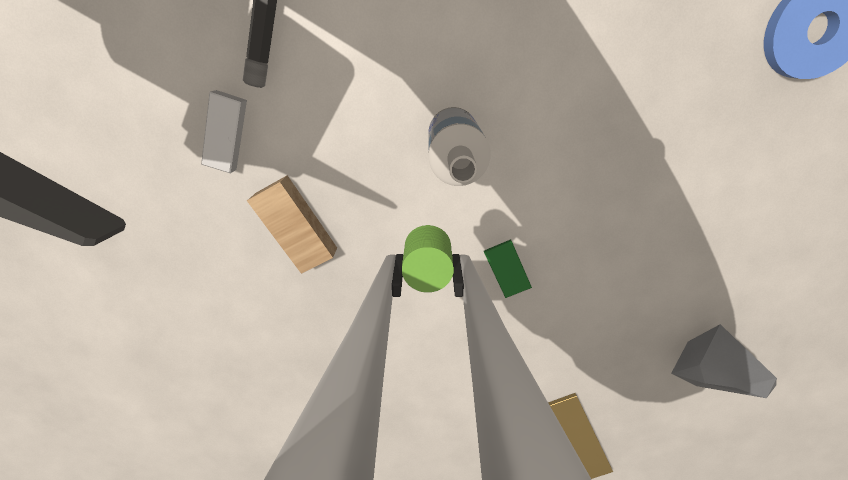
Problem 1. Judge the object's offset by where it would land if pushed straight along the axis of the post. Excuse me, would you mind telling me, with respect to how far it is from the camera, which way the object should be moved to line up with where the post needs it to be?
Nearer the camera
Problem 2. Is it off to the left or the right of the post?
left
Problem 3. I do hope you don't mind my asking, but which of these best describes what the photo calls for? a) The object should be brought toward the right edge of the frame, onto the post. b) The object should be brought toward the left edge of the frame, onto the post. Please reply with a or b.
a
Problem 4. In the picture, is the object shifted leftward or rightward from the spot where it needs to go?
It's shifted leftward.
